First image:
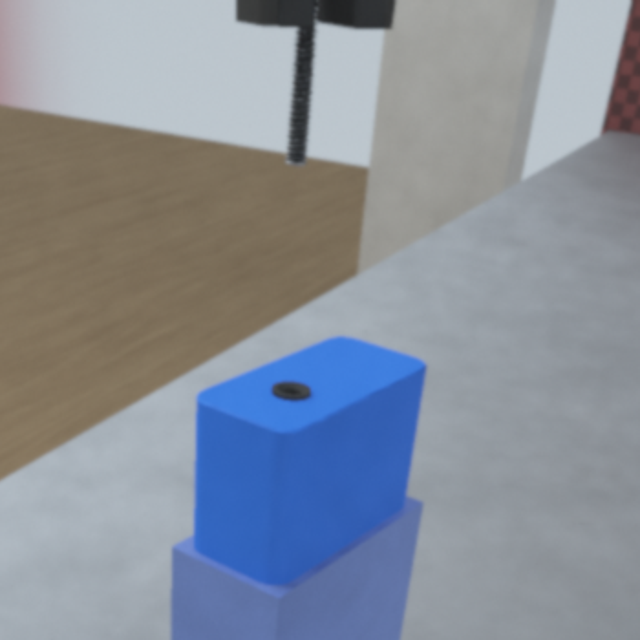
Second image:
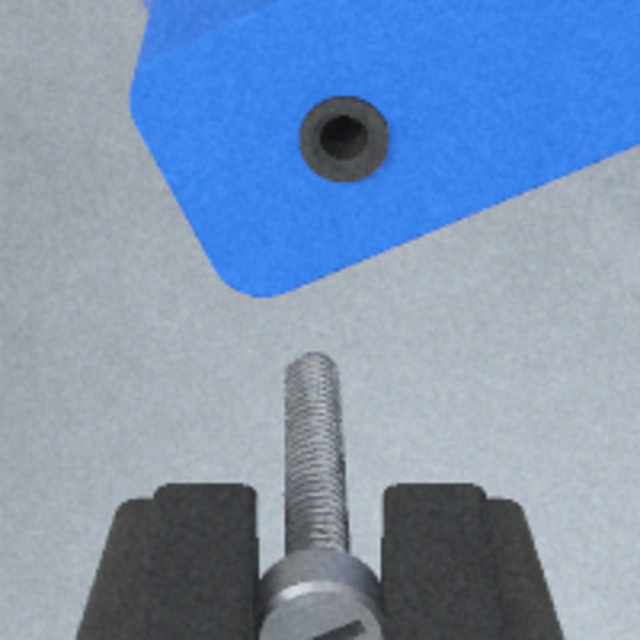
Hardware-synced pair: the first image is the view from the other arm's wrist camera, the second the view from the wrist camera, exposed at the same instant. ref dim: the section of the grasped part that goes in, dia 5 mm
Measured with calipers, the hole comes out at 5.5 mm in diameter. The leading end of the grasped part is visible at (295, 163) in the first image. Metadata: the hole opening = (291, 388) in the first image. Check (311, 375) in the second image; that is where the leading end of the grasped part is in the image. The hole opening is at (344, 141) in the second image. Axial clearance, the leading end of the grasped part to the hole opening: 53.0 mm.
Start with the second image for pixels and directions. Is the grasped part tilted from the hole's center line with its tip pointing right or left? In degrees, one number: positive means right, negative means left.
-1

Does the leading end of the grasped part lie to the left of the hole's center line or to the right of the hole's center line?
left

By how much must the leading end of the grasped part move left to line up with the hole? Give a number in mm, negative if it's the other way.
-3
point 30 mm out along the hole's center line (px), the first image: (300, 268)
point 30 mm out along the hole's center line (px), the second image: (347, 258)
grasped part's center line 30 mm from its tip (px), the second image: (318, 571)
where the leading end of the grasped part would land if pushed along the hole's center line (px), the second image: (313, 143)
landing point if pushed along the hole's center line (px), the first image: (279, 390)
